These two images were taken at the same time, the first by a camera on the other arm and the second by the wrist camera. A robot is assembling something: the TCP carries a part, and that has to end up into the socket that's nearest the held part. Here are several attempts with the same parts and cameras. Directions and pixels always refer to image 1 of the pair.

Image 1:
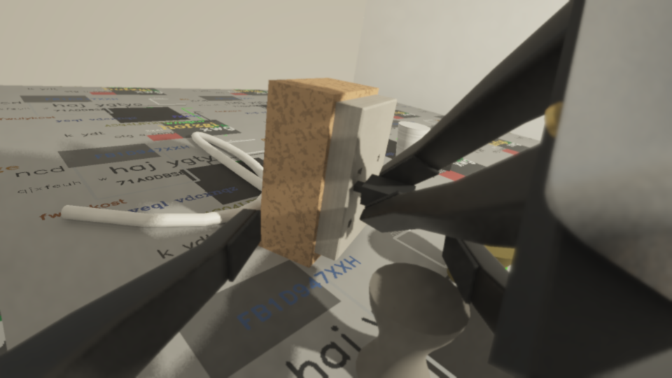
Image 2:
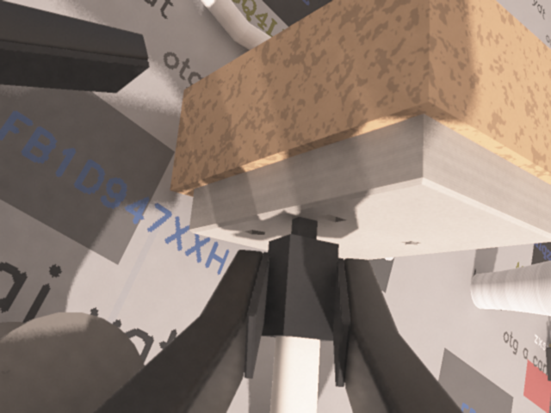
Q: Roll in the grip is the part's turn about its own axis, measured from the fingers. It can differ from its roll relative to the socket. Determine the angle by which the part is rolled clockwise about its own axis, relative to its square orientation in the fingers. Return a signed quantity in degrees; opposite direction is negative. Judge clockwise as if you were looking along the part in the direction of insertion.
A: +31

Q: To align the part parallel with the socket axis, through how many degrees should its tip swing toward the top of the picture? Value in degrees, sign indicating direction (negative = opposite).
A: +1

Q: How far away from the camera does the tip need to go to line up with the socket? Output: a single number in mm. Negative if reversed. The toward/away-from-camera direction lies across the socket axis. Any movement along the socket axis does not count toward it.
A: +0.5

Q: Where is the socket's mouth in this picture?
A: (359, 172)

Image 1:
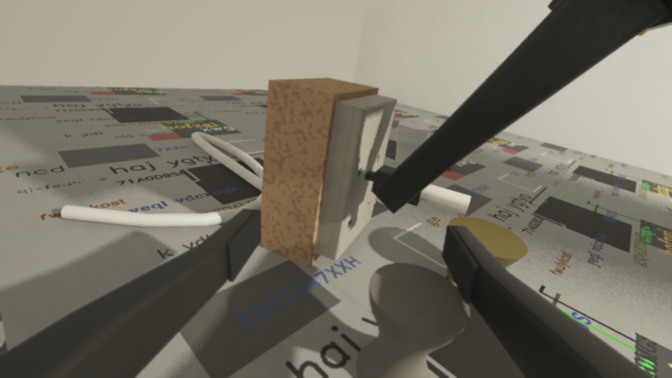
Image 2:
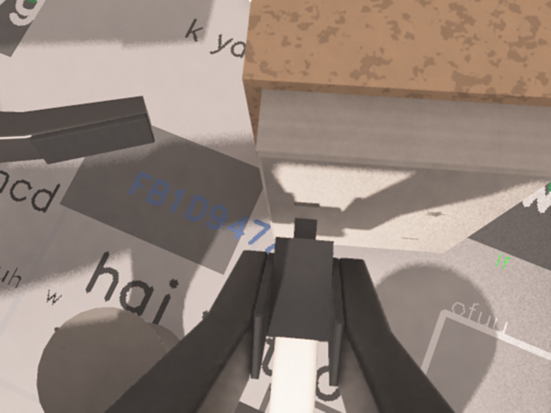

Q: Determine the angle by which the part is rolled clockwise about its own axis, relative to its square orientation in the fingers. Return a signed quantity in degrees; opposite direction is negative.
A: 0

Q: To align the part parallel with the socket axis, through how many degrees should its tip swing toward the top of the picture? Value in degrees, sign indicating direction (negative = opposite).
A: 0

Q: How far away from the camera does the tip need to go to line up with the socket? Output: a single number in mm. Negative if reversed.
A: 0.0

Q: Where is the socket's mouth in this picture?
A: (359, 172)

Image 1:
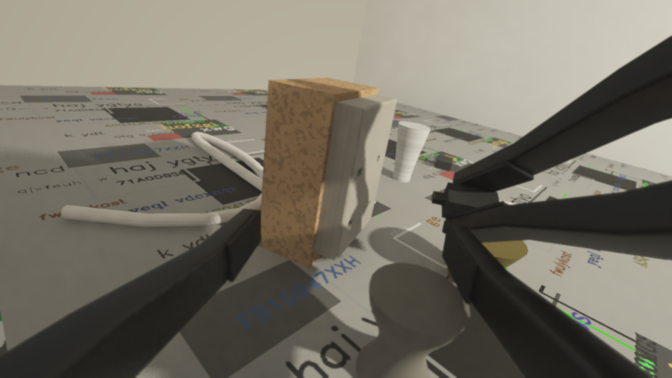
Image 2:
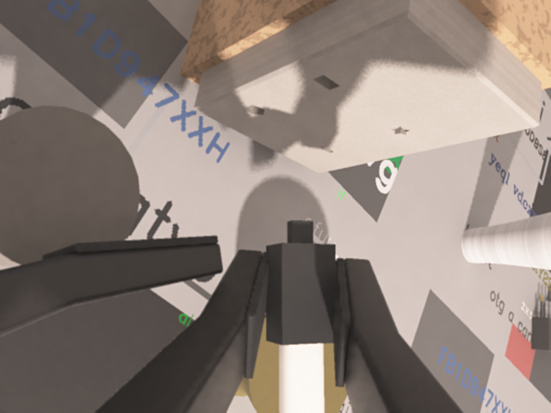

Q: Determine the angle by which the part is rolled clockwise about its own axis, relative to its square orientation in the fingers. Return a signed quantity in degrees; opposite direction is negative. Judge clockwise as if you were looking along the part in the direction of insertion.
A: +24

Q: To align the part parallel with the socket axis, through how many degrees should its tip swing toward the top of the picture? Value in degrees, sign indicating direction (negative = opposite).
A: +5

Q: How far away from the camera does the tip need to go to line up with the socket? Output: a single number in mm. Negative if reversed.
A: -0.9

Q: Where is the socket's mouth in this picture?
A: (359, 172)

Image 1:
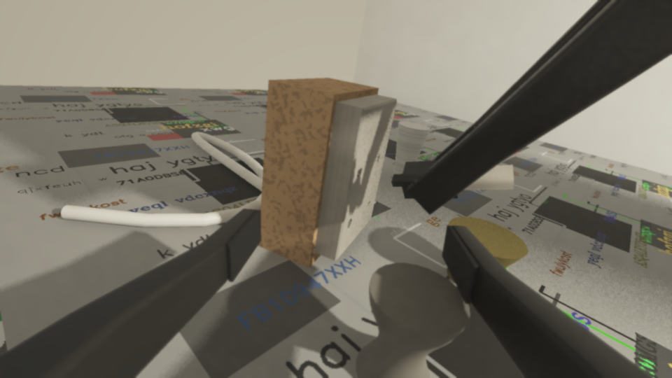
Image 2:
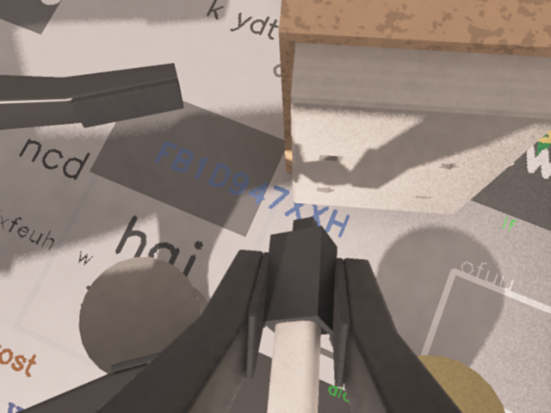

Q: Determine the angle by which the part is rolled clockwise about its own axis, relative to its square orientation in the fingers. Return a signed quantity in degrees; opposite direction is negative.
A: -26

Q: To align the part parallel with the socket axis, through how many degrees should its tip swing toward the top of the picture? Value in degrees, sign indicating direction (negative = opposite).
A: +18

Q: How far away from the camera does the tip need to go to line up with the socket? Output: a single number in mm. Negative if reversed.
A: +5.1

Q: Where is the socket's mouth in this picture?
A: (359, 172)
